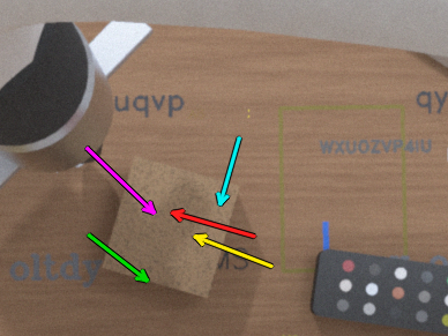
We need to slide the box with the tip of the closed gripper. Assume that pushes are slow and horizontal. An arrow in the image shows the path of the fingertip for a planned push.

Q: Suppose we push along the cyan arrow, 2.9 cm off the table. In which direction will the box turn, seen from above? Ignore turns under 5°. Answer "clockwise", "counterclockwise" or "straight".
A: clockwise
